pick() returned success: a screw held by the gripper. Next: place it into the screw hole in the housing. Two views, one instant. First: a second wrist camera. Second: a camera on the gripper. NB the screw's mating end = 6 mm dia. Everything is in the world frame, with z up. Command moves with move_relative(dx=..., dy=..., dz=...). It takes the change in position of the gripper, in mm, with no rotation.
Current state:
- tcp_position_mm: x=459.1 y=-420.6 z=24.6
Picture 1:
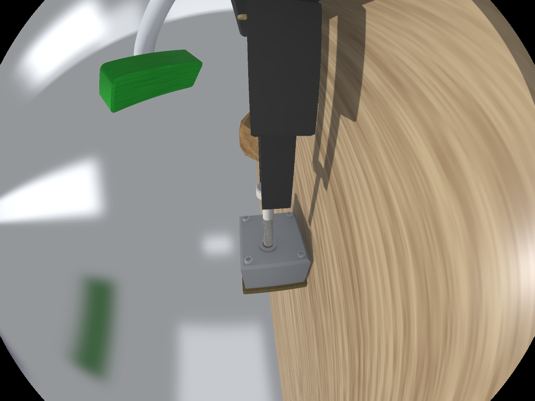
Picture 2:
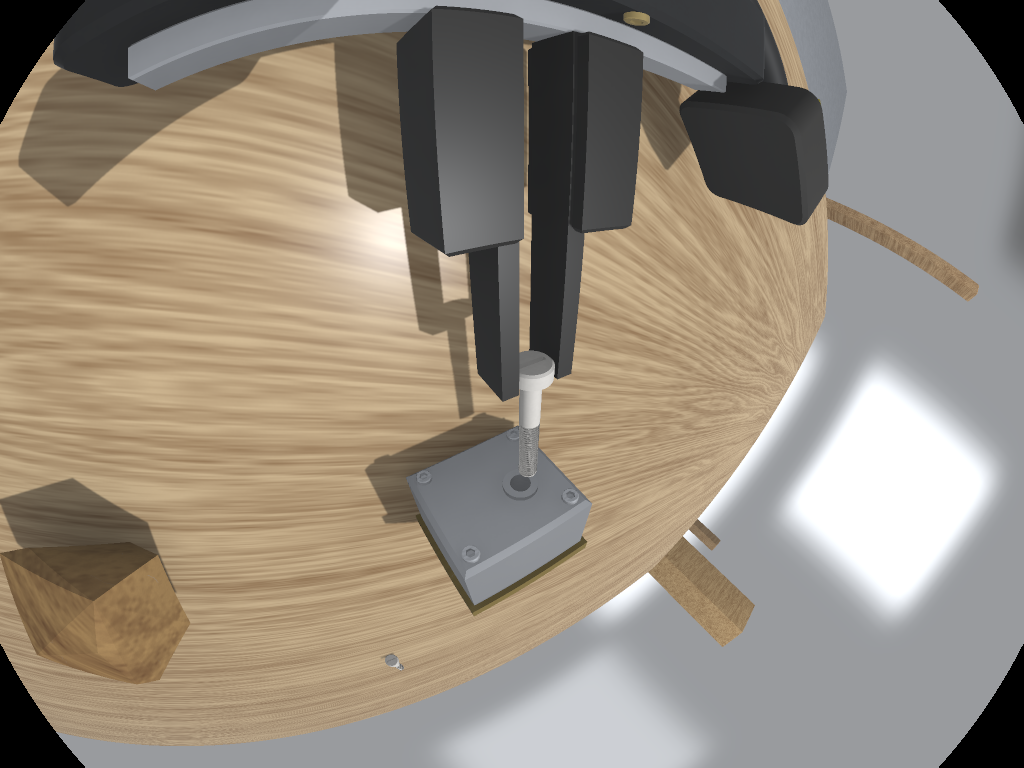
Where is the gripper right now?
x=459.1 y=-420.6 z=24.6
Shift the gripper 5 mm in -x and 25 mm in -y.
move_relative(dx=-5.0, dy=-25.0, dz=0.0)
